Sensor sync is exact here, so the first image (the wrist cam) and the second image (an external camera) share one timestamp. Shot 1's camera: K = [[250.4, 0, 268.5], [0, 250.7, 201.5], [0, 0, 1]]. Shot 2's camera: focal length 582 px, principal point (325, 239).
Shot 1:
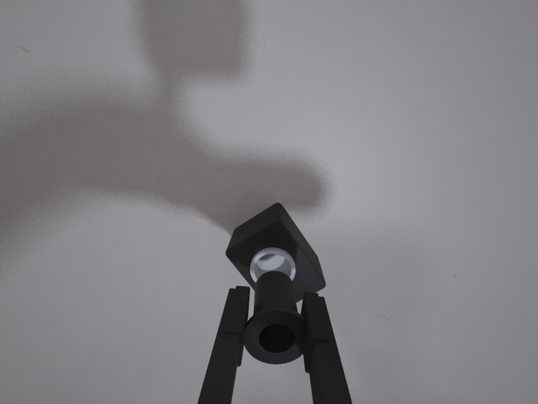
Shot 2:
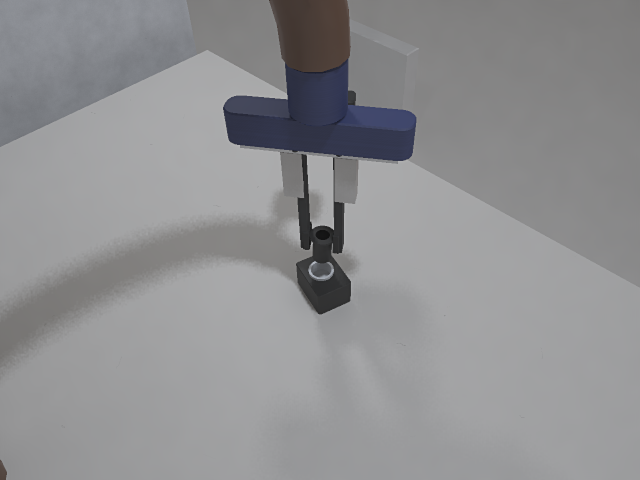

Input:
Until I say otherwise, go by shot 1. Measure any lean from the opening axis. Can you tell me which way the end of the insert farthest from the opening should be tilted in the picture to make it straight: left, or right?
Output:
Left
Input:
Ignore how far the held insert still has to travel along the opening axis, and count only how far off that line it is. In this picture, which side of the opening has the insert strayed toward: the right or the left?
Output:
It has strayed toward the right.
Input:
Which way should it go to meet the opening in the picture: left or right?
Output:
Left
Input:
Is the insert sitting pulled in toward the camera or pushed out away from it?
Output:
Pulled in toward the camera, 1.9 mm.
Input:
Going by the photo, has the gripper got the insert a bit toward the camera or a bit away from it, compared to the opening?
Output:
A bit toward the camera, 1.9 mm.
